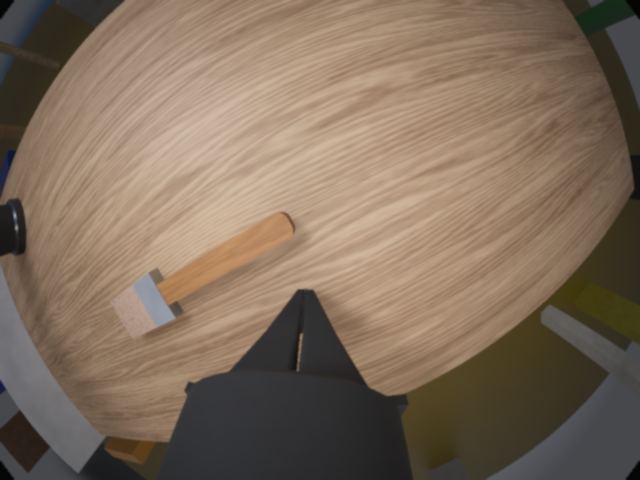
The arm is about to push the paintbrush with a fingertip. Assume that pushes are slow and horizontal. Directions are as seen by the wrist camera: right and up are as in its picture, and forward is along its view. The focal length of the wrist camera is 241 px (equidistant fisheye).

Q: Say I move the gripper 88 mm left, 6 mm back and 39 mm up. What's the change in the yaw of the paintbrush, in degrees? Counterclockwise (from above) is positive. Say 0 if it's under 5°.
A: 27
